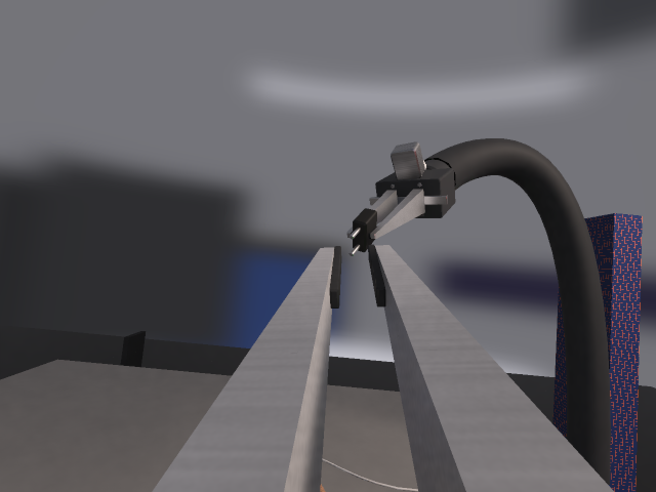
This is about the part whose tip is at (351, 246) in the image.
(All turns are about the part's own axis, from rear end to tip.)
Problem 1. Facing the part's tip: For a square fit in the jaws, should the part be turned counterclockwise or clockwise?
Counterclockwise
